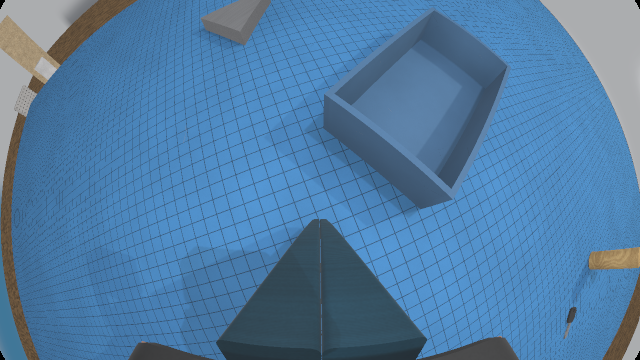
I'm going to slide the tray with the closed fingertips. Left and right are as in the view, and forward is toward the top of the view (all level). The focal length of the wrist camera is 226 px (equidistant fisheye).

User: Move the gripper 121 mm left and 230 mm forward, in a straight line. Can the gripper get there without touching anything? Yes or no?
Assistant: No
